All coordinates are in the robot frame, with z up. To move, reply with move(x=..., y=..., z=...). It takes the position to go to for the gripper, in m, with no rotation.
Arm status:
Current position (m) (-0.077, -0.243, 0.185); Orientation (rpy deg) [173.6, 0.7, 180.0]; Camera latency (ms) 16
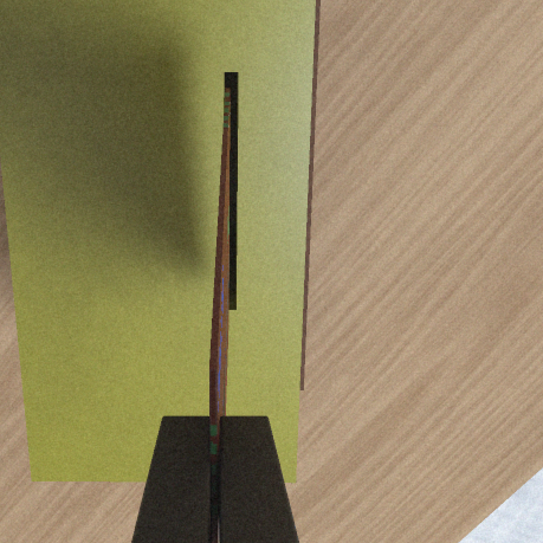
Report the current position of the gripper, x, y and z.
(-0.077, -0.243, 0.185)
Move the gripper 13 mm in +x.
move(x=-0.064, y=-0.243, z=0.185)
